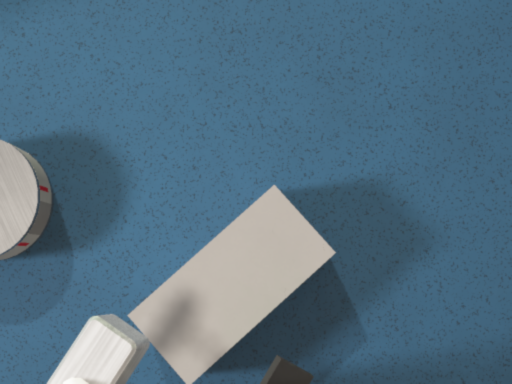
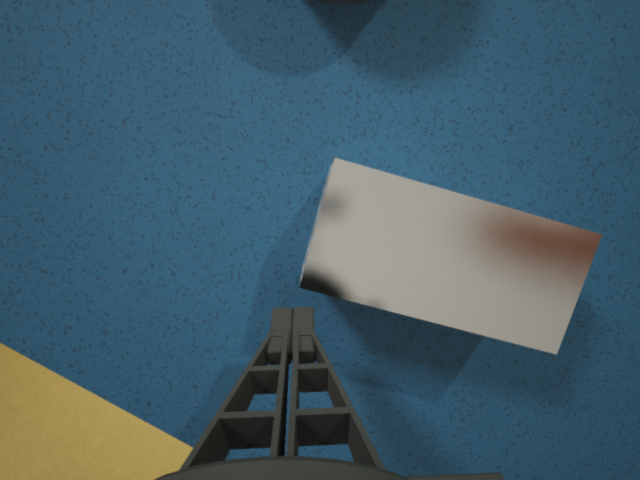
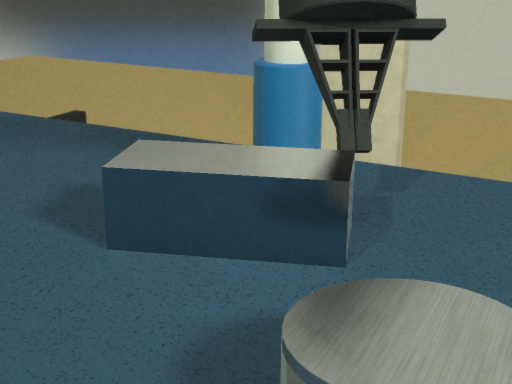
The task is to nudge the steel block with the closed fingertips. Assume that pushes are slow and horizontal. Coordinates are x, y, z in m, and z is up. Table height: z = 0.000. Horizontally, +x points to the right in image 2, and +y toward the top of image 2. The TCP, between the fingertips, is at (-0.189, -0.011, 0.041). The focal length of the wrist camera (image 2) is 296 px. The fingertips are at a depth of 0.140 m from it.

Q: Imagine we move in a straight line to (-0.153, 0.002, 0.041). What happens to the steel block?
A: It slides, and turns clockwise by about 10° (seen from above).

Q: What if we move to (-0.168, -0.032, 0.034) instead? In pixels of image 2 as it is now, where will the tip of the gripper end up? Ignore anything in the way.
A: (337, 347)

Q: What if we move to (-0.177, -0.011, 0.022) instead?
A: (318, 300)
